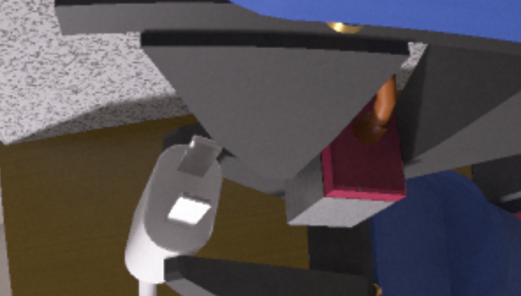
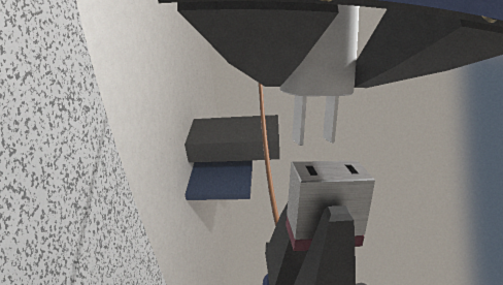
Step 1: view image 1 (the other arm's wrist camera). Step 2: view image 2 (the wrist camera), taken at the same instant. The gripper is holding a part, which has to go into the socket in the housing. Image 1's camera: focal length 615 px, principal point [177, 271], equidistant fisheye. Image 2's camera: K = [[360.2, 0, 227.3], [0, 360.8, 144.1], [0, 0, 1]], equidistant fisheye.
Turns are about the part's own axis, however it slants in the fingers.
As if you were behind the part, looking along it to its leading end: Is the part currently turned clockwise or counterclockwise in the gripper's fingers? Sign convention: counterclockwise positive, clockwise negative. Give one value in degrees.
+13
